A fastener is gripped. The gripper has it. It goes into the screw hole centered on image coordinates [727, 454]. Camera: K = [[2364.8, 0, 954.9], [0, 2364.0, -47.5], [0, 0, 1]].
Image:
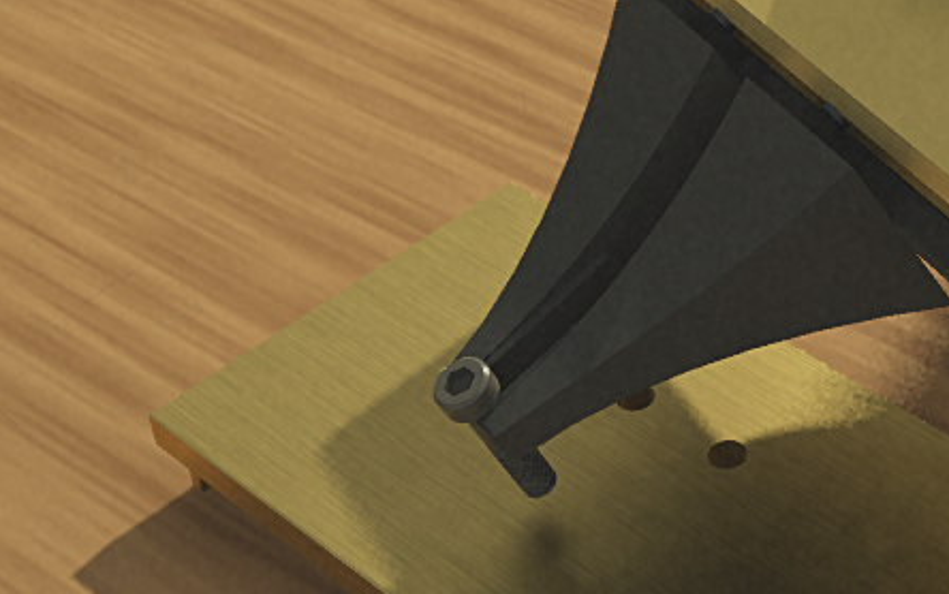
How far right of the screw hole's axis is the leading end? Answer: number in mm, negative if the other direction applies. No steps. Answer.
-30.5

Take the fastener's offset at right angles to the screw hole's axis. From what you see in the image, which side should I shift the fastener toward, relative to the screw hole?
The right

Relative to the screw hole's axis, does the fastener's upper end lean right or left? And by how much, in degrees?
18 degrees left

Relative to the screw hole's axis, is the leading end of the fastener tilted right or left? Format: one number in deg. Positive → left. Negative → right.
-18

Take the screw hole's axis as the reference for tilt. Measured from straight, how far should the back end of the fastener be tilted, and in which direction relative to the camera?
10°, away from the camera

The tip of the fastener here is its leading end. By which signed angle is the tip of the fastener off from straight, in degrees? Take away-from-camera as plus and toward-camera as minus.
+10°

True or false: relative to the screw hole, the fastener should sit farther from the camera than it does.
True

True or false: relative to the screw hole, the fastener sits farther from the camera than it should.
False

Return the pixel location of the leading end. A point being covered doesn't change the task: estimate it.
(540, 483)

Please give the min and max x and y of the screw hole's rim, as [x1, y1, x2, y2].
[707, 440, 747, 469]

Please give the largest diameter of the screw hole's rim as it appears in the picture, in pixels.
41

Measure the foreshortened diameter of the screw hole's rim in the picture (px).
29

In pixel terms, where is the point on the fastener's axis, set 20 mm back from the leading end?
(488, 417)

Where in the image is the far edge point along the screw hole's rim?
(724, 440)

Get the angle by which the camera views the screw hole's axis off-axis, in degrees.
46

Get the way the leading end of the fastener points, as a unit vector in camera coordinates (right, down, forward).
[0.28, 0.66, 0.69]

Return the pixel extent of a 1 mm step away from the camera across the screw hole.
4.3

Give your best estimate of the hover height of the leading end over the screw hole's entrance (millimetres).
4.8

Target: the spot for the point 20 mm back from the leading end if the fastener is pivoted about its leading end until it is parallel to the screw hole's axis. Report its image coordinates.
(525, 391)

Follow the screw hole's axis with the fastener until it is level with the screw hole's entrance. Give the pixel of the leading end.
(543, 504)
